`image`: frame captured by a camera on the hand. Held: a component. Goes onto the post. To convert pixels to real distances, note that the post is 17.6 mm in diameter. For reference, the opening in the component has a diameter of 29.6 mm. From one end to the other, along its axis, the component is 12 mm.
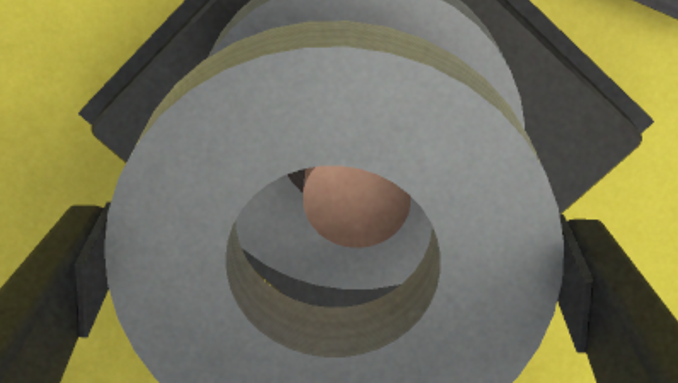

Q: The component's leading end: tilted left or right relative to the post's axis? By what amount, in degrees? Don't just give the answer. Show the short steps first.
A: Leading end at (333, 220)
10 mm back along its center line: (332, 257)
If it were straight, that would be at (332, 257)
The difference has a component of 0.1 px right
At about 7.19 px/mm, that's 0.1 / 7.19 = 0.0 mm
Its back end leans asin(0.0 / 10) = 0° that way
Final answer: 0°
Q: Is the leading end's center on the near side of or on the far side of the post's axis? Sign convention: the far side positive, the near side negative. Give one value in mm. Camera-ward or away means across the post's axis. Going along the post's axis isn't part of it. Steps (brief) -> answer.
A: Leading end at (333, 220), post at (356, 199)
Gap along the axis ≈ 11.9 mm
Pushed straight on, it lands at (334, 183)
Its miss has a component of 15.5 px to the near side
Scale that way ≈ 5.6 px/mm
Offset = 15.5 / 5.6 = 2.8 mm
Final answer: -2.8
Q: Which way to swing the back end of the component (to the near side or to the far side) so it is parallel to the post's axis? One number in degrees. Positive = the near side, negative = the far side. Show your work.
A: If it were straight, the component would be seen about 29° from end-on
It's seen about 29° from end-on
Its back end leans 29 - 29 = 0°
Final answer: 0
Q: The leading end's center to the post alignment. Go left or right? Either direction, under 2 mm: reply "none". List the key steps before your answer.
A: Leading end at (333, 220), post at (356, 199)
Gap along the axis ≈ 11.9 mm
Pushed straight on, it lands at (334, 183)
Its miss has a component of 22.0 px left
Scale that way ≈ 6.15 px/mm
Offset = 22.0 / 6.15 = 3.6 mm
Final answer: Right
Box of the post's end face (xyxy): [303, 150, 410, 247]
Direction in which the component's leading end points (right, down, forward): [0.03, -0.25, 0.97]
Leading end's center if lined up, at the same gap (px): (357, 237)
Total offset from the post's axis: 4.5 mm
